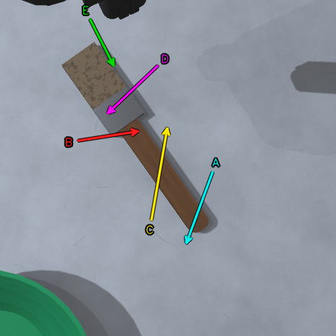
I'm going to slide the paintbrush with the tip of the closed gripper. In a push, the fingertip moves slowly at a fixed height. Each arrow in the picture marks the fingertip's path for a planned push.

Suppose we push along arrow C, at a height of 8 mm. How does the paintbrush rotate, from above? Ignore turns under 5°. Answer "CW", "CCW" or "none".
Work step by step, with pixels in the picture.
The push goes from [151, 219] to [167, 128].
In the picture, it goes mostly up.
The center of mass is at [131, 130].
The push's line passes right of the center of mass.
Pushing up, right of the center of mass, turns it counterclockwise.
Answer: CCW
